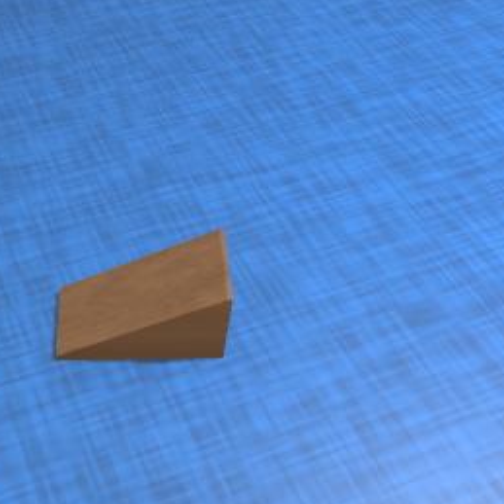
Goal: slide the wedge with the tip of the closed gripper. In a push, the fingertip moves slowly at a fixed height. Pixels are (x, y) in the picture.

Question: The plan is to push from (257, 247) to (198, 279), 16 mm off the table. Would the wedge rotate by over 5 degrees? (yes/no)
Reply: no
